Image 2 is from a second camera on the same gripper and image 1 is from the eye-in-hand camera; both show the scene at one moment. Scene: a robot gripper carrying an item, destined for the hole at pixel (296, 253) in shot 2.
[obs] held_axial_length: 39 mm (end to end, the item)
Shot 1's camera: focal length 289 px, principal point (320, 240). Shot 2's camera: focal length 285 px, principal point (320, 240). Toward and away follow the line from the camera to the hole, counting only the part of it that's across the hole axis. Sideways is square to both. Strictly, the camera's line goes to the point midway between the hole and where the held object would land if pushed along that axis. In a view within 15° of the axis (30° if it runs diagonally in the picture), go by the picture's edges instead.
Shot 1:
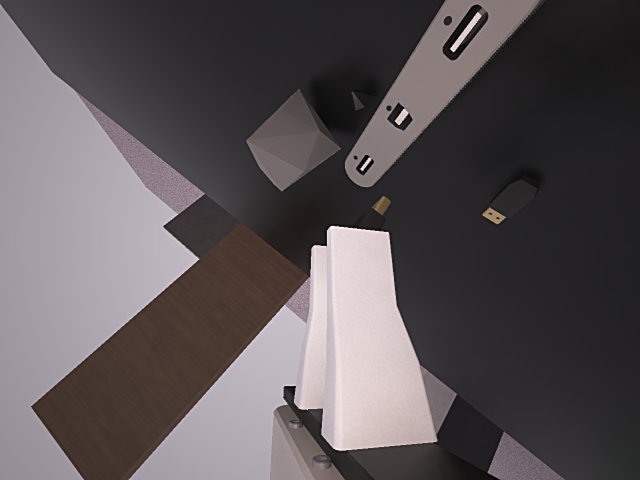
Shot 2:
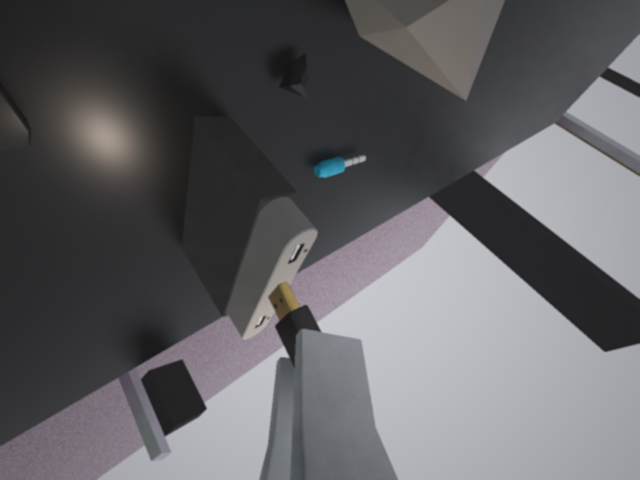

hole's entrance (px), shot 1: (364, 165)
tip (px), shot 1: (380, 205)
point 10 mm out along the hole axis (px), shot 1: (351, 178)
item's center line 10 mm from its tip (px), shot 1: (370, 220)
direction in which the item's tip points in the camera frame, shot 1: [0.52, -0.66, 0.54]
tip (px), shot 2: (277, 289)
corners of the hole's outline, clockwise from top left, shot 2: (296, 245), (305, 242), (295, 261), (286, 264)
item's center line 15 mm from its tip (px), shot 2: (295, 325)
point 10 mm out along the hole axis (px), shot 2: (309, 271)
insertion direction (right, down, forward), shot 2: [-0.60, -0.71, 0.36]
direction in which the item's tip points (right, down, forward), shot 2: [-0.48, -0.82, 0.31]
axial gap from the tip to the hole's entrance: 10.9 mm
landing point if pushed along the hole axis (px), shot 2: (262, 267)
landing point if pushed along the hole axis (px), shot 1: (393, 190)
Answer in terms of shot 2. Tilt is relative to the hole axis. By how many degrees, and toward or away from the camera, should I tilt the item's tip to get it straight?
4.6 degrees, away from the camera.
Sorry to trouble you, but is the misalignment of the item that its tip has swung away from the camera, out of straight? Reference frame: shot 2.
No
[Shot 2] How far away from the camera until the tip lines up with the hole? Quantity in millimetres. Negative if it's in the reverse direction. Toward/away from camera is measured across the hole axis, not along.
9.8
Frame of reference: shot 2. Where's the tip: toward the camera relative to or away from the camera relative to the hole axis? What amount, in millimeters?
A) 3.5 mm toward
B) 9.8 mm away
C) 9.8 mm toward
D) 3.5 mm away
C
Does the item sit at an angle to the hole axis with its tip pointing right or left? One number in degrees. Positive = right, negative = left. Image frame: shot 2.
8.9
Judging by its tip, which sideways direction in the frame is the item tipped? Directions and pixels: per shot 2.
Right
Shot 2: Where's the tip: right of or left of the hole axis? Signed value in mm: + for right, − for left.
-14.4
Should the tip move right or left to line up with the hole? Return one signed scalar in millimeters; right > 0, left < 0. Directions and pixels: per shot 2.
14.4
